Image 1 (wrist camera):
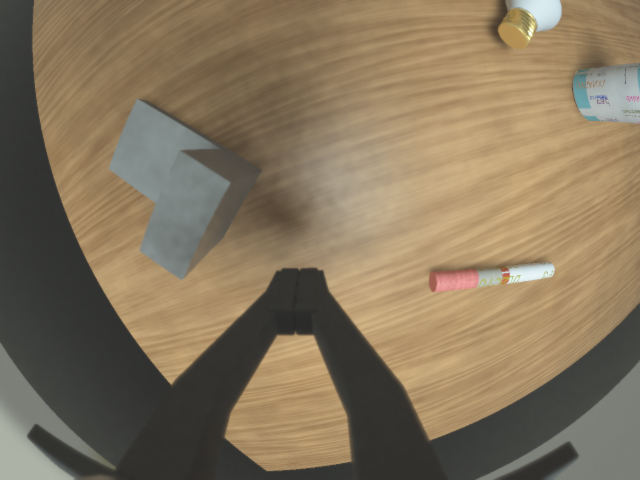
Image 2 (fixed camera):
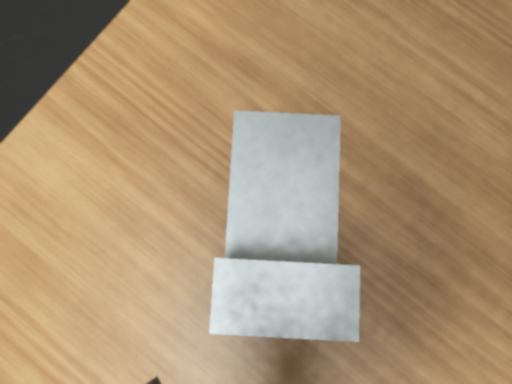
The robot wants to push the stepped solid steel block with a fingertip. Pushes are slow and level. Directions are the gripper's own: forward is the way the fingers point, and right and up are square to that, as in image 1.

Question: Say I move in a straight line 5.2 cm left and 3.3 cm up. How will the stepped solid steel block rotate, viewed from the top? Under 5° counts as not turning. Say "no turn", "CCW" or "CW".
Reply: no turn

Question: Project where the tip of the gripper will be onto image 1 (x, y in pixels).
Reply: (195, 218)

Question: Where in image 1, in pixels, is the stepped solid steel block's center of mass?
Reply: (187, 185)

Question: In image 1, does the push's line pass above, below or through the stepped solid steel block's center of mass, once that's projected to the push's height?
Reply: Through it
